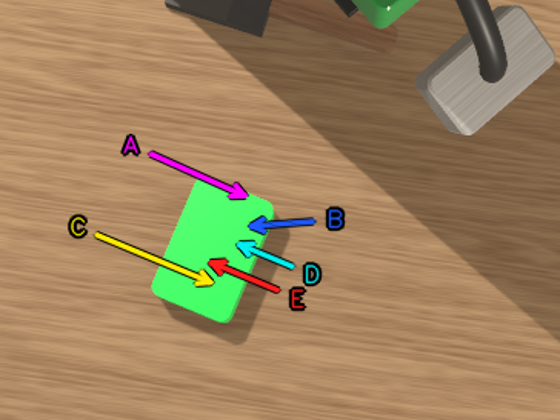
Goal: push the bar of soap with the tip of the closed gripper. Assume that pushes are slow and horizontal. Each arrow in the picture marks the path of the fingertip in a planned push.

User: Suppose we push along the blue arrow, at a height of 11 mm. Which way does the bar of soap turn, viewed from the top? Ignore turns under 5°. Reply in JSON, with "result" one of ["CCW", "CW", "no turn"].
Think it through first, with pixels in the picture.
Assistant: The push goes from (312, 221) to (251, 226).
In the picture, it goes mostly left.
The center of mass is at (214, 250).
The push's line passes above the center of mass.
Pushing left, above the center of mass, turns it counterclockwise.
Answer: {"result": "CCW"}
